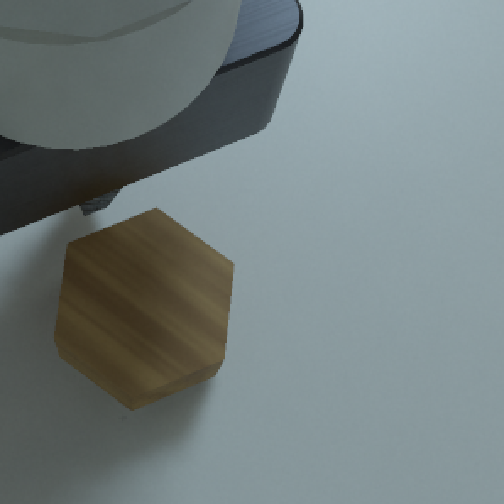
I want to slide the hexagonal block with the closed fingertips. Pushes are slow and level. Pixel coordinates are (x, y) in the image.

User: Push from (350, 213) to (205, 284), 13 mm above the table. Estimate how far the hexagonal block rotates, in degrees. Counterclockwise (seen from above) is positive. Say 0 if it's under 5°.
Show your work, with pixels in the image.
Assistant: In the image, it goes mostly left.
The center of mass is at (143, 311).
The push's line passes through the center of mass.
Pushing left, through the center of mass, slides it with almost no turn.
Answer: 0
